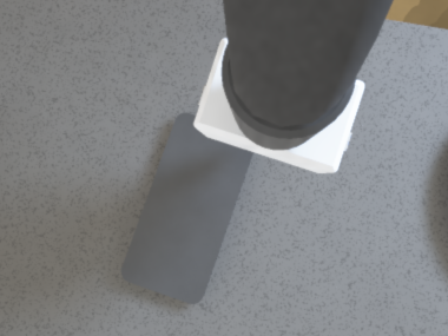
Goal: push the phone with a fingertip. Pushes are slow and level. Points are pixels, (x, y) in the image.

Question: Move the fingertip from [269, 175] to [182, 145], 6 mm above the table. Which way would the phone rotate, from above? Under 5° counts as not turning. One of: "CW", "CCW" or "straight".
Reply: CCW
